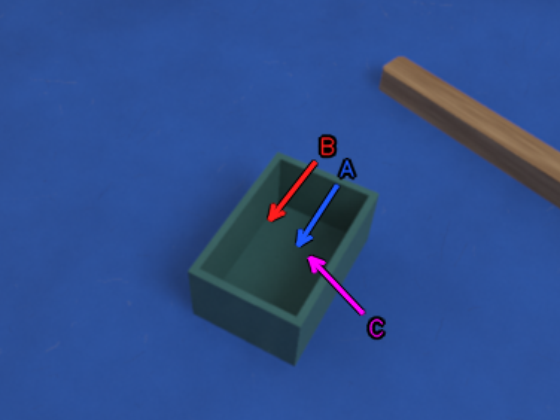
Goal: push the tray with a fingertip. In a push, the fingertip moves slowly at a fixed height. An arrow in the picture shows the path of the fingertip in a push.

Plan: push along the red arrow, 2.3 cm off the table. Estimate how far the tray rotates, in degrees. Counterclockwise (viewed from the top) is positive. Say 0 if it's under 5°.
24
